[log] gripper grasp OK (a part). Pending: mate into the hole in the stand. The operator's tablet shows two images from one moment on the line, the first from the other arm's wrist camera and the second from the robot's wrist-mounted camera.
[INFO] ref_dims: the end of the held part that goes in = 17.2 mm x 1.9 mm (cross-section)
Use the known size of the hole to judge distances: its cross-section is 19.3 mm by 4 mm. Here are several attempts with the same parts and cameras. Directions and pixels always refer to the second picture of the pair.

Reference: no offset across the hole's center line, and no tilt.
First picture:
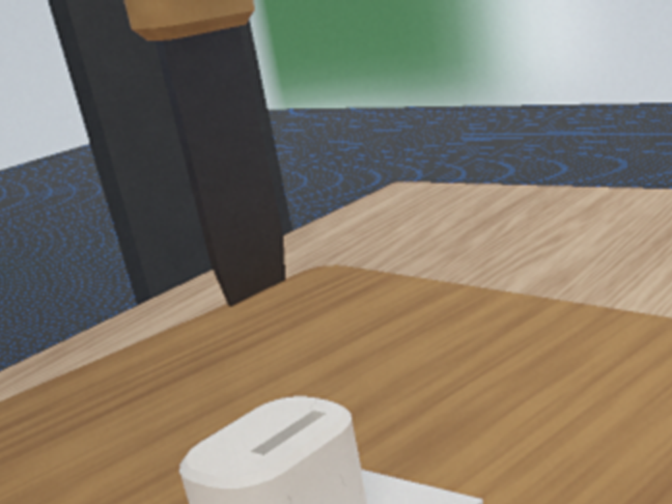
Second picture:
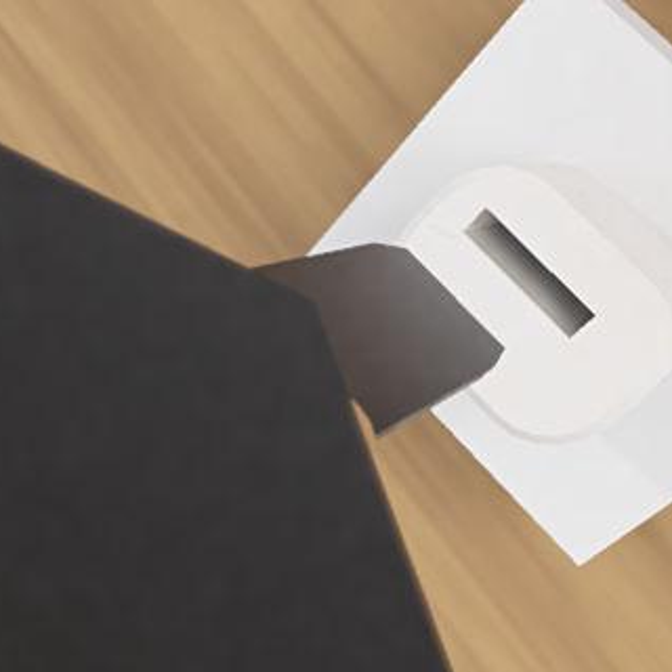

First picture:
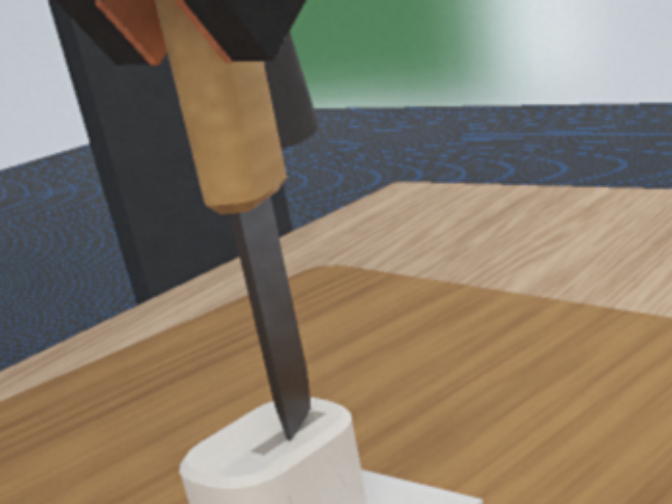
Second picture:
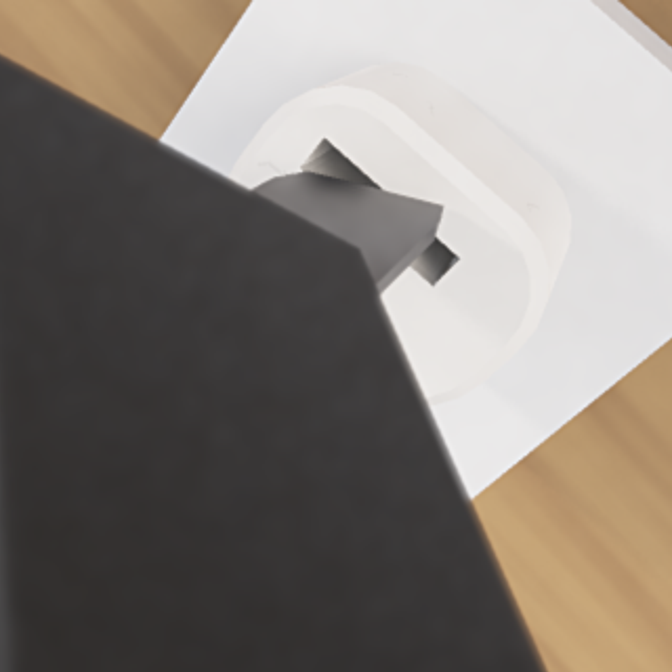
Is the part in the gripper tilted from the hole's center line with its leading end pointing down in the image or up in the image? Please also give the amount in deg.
Up, 1°

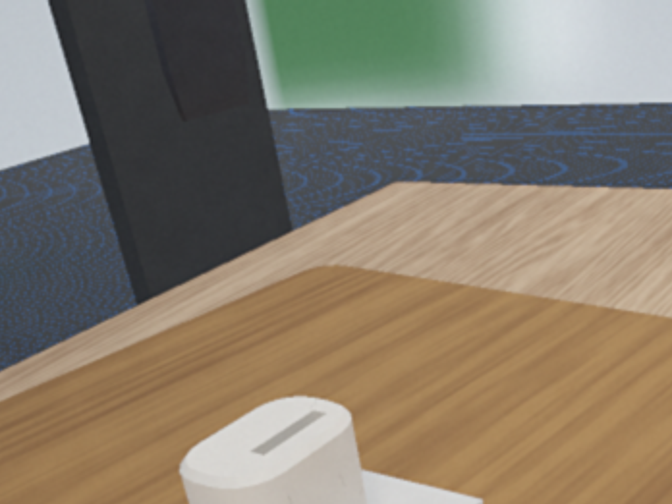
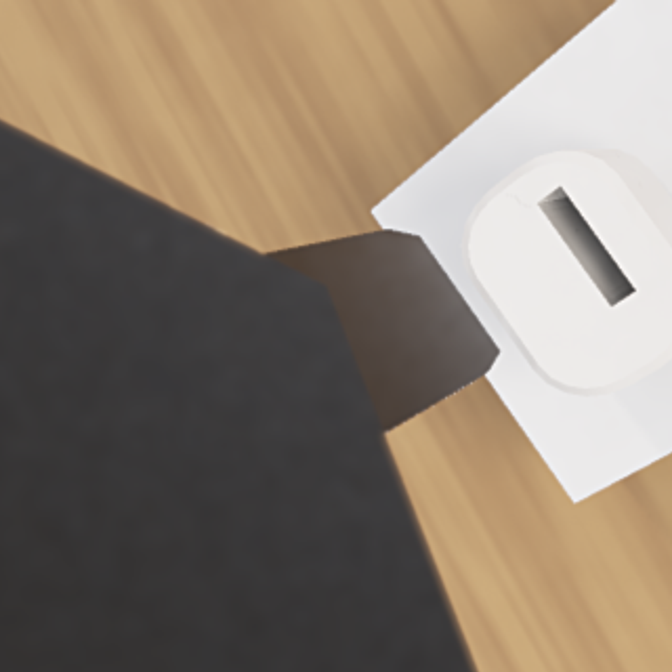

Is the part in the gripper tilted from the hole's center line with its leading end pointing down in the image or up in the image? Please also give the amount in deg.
0°

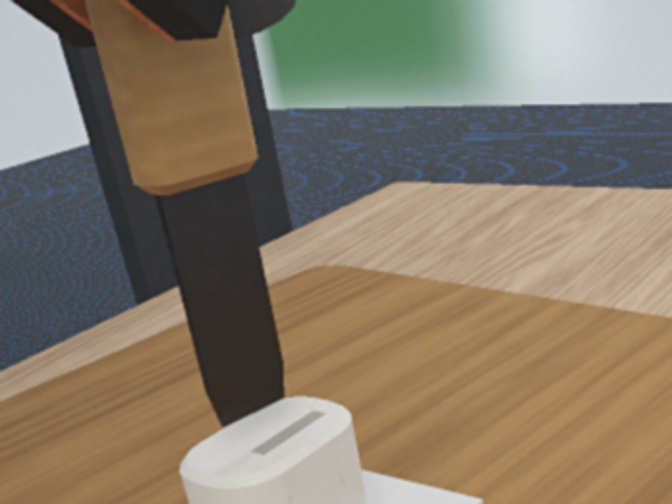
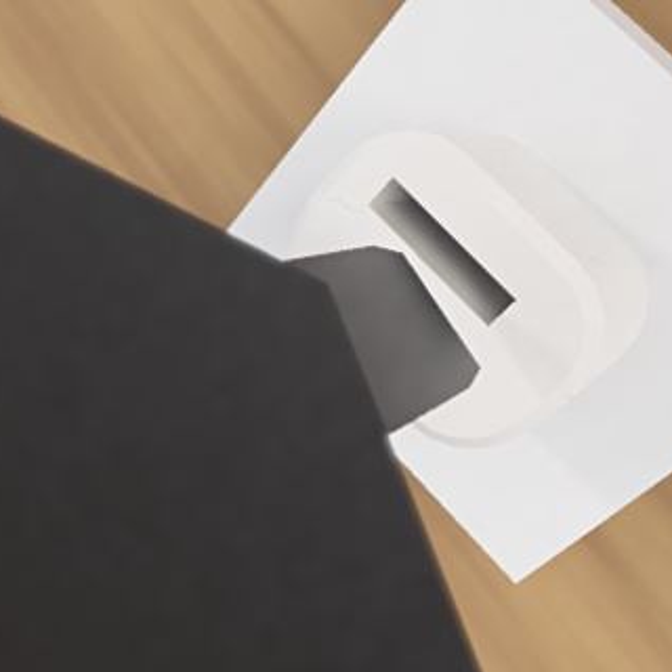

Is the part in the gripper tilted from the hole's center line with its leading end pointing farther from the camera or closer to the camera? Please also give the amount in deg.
Farther, 1°

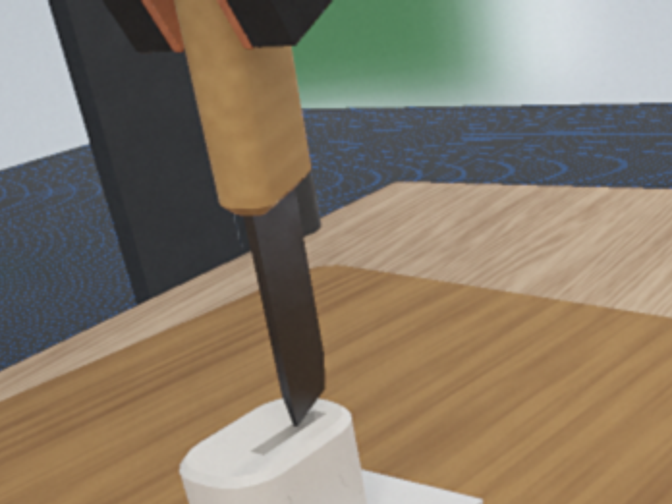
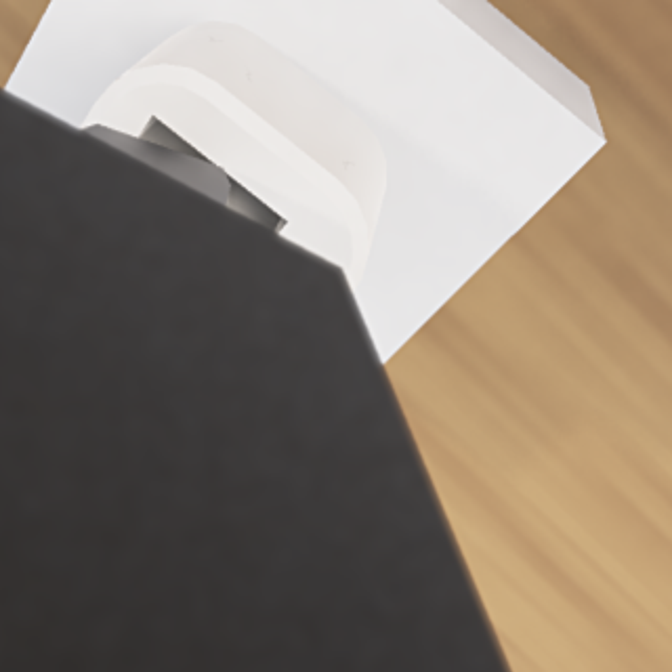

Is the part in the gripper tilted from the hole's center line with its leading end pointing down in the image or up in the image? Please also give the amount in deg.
Down, 3°
